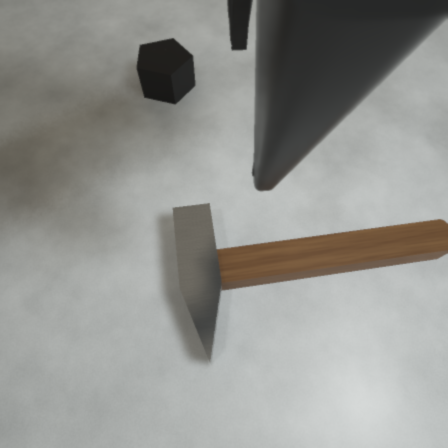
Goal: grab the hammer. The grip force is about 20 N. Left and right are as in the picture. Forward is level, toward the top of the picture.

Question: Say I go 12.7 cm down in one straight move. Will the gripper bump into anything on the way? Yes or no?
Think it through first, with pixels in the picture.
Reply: Path of the gripper's tip: (248, 104) to (235, 233)
Height above the table: 12.9 cm to 0.3 cm
After 11.0 cm, a finger hits the hammer at (237, 271).
Answer: Yes
